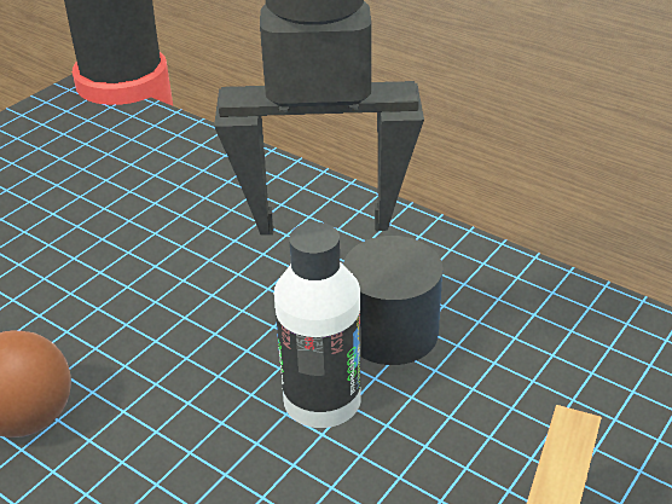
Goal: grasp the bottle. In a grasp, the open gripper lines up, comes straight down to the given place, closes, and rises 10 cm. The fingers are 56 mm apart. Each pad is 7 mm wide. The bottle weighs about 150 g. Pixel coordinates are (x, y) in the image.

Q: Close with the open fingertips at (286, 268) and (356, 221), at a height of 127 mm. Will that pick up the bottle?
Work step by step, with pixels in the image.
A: Way in: clear.
The fingers overlap it by 5 mm from their tips.
Width at the pads: 27 mm
Once gripped, the pads press on it head-on.
Weight: about 150 g
Center of mass: (319, 335), 4 mm horizontally from the middle of where it's gripped
The pads can hold that.
Answer: Yes.
